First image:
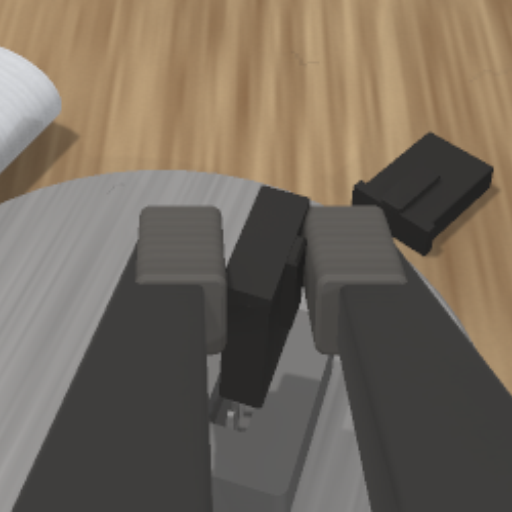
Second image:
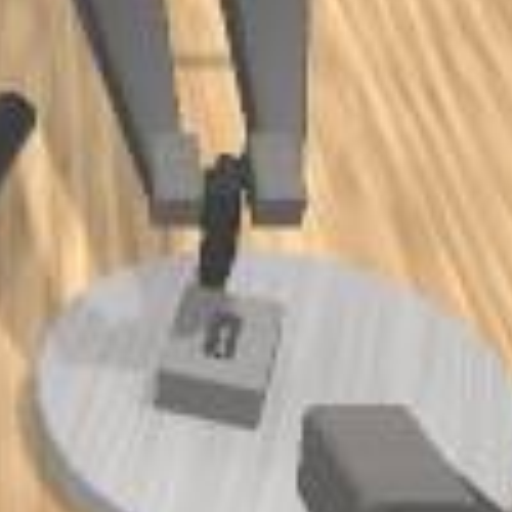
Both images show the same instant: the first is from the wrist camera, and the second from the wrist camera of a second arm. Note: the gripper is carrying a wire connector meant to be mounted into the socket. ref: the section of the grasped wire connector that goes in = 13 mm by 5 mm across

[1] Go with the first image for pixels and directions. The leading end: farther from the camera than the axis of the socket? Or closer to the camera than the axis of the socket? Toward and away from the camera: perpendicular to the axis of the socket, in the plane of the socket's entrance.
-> closer
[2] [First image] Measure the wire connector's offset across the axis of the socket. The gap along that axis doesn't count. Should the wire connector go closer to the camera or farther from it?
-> Farther
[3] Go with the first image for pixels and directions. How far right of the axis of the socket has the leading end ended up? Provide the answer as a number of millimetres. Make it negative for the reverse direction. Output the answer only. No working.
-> 1.9
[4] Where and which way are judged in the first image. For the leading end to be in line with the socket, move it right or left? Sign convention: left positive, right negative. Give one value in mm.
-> 1.9
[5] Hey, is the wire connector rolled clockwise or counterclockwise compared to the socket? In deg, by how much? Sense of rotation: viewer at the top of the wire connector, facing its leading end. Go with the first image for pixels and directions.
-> clockwise, 1 deg
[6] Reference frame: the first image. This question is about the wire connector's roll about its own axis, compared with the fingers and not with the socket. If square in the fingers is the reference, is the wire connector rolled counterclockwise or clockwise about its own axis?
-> clockwise
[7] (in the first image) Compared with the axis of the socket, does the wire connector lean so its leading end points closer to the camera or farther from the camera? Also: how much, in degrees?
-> farther, 3 deg
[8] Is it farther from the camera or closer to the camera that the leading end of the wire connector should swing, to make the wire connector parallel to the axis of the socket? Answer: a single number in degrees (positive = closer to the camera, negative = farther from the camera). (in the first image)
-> 3
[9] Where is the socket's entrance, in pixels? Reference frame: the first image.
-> (240, 381)
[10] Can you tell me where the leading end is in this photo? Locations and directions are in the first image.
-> (257, 357)
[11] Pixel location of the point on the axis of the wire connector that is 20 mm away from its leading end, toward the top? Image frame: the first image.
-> (266, 241)
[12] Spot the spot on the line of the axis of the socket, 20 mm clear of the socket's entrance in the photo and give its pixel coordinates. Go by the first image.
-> (245, 269)
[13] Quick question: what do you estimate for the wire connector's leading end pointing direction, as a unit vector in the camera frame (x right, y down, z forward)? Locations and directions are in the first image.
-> [-0.01, 0.78, 0.62]
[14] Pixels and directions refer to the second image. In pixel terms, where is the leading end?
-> (216, 270)
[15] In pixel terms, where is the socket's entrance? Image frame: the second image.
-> (222, 335)
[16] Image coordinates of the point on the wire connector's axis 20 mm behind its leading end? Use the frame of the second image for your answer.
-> (227, 175)
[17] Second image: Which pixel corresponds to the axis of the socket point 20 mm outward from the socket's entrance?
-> (235, 246)
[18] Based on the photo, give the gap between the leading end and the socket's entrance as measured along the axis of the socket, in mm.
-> 11.0 mm
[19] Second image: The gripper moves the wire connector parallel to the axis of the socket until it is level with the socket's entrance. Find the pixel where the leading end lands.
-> (210, 318)
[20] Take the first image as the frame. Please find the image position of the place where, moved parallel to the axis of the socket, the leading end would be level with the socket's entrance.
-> (253, 416)
